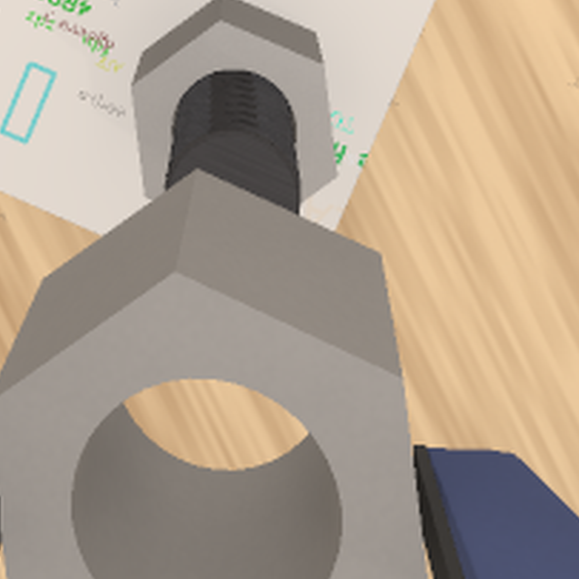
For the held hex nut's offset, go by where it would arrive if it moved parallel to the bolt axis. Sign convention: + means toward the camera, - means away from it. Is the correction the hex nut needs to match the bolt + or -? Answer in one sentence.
The correction is -.
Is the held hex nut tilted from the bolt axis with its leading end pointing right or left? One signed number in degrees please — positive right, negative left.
3
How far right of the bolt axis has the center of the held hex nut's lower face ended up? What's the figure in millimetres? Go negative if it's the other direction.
-0.6
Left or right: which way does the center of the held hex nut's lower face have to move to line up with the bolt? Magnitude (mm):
0.6 mm right
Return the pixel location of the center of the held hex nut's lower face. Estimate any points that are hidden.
(221,361)
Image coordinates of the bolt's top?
(232,200)
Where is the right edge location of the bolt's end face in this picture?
(296,203)
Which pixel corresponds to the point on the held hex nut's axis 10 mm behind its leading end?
(212,442)
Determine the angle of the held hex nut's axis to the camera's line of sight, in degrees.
35
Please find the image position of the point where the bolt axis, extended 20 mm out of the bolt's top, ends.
(230,285)
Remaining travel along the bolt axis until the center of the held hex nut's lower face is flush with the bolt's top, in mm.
42.4 mm
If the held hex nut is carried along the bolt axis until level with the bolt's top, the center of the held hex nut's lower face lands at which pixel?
(229,156)
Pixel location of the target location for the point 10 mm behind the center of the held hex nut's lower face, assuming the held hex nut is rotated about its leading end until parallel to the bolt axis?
(218,443)
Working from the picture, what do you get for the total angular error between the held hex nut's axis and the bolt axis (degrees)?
3
